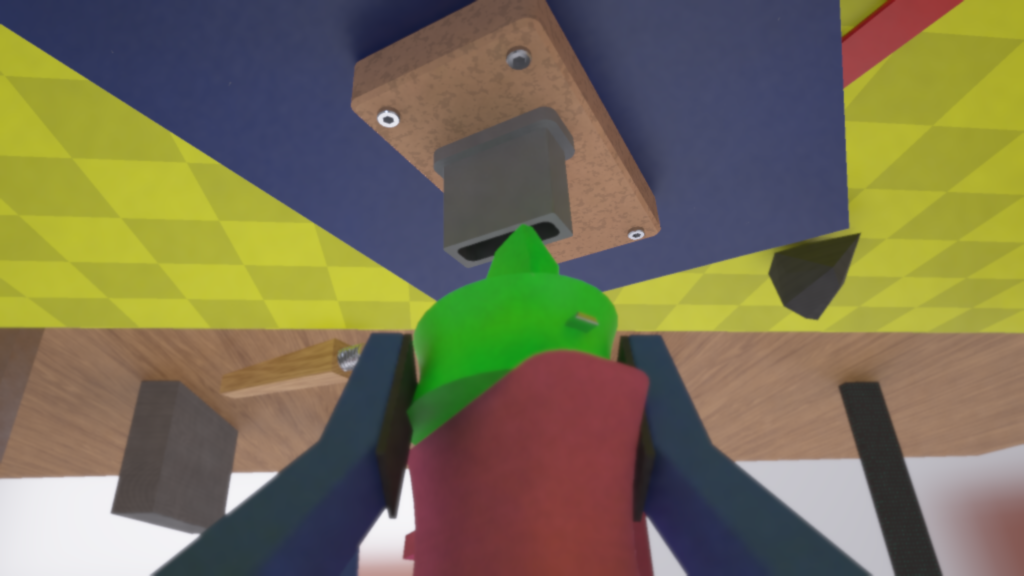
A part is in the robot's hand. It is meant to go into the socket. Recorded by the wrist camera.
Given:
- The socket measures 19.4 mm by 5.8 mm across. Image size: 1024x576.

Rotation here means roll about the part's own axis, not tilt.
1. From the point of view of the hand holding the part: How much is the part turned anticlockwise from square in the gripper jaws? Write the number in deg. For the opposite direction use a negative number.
-31
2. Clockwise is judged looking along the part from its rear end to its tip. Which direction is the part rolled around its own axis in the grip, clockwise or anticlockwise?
clockwise
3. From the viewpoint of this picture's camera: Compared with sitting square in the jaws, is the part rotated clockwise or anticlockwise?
clockwise
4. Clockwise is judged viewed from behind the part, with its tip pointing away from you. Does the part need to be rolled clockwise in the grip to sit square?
no
